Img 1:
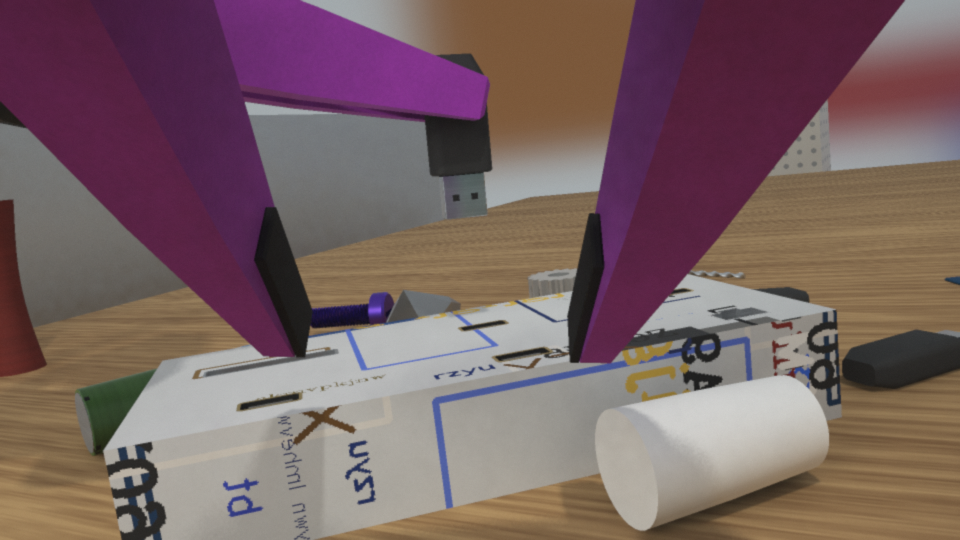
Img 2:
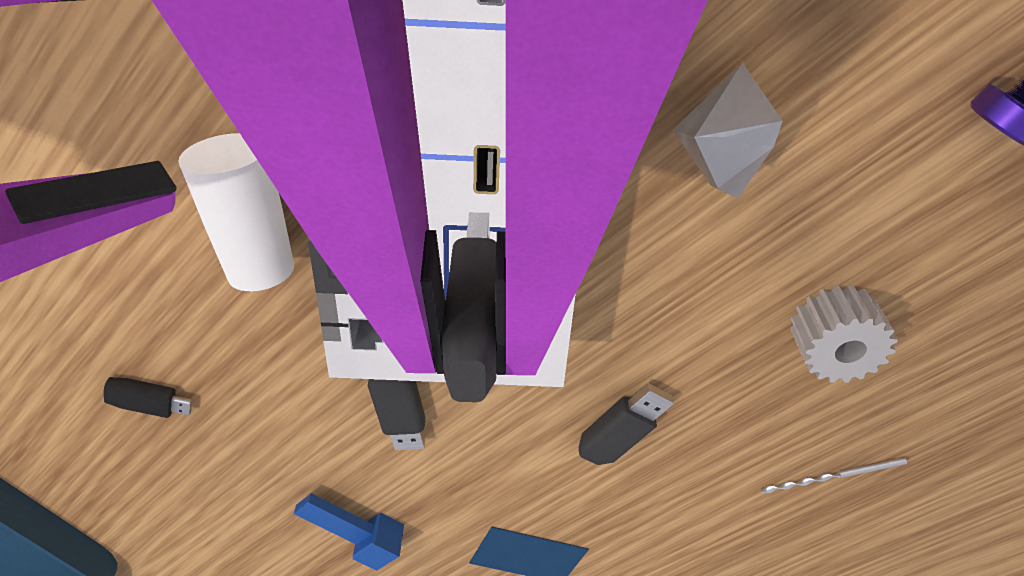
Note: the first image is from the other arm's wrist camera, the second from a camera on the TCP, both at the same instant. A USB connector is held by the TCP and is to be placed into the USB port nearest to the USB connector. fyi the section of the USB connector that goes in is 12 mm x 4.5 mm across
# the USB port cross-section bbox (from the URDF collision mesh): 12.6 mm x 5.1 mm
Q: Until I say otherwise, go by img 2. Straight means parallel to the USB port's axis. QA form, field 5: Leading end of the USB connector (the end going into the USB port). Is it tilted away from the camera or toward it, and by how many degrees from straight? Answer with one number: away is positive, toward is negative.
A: -2°
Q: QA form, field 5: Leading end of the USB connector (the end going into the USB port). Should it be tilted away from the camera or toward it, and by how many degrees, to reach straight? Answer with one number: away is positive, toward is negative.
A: 2°
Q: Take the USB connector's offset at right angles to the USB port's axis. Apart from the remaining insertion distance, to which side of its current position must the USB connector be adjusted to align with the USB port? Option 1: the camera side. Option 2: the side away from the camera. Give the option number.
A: 2
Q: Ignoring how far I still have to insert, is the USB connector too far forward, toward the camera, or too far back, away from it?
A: It's too far forward.
